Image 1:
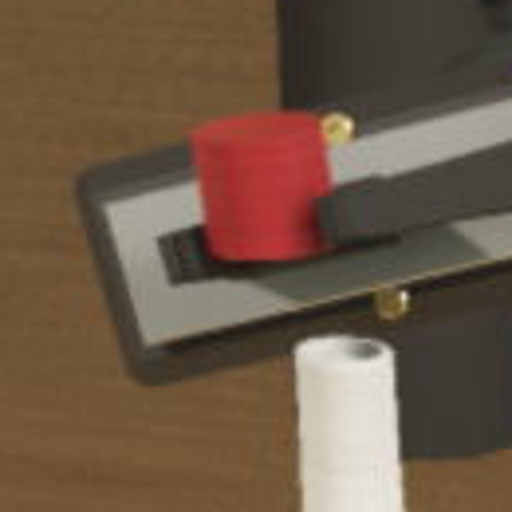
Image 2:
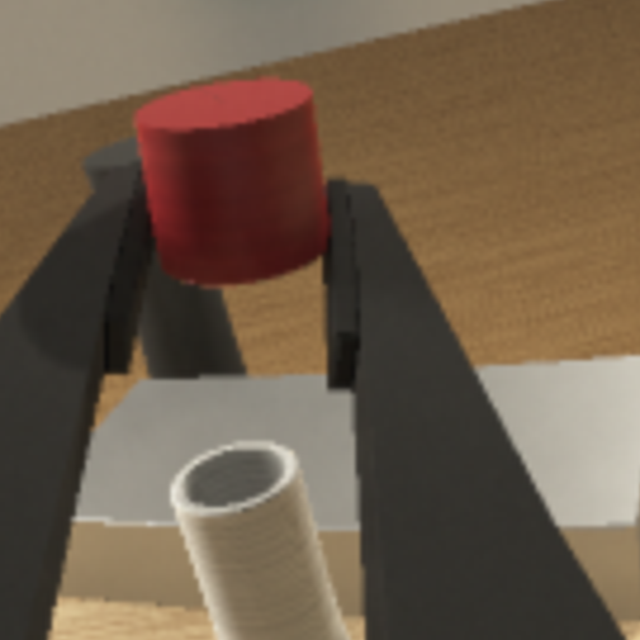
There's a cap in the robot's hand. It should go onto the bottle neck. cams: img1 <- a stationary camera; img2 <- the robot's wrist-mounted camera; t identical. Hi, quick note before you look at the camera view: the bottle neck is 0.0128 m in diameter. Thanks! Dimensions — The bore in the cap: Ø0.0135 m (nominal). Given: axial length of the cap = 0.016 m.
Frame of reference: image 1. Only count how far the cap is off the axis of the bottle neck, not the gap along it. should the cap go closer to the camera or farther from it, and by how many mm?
farther from the camera, 12.0 mm
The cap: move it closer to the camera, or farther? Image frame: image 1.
Farther
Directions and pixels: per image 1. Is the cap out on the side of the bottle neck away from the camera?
No
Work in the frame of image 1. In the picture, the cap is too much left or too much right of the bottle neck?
Too much left
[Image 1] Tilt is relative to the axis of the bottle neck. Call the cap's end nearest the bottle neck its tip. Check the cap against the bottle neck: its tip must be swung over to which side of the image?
Left
